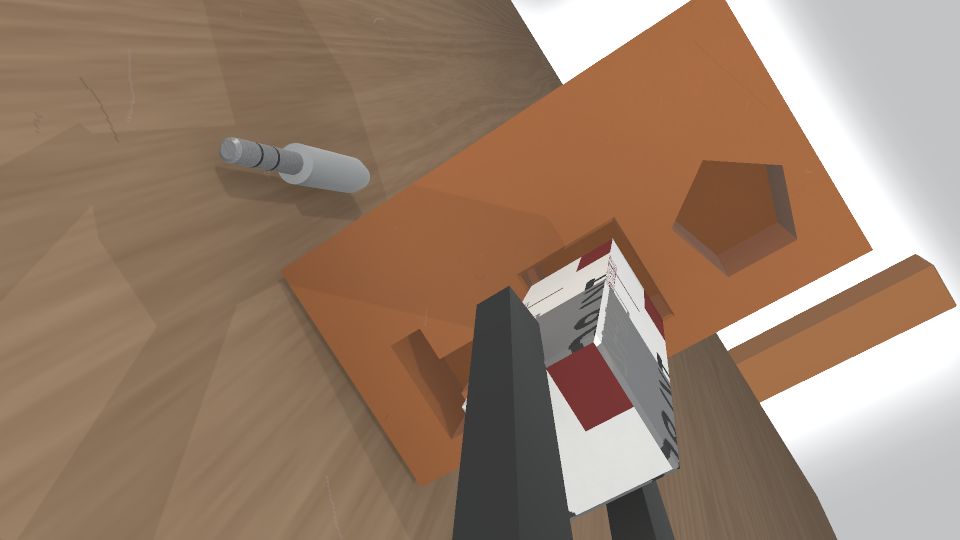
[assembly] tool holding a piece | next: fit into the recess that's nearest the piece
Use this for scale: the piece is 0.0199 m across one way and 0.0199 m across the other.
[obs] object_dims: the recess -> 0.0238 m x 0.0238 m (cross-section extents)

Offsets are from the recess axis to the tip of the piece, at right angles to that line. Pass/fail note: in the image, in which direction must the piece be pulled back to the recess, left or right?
Left
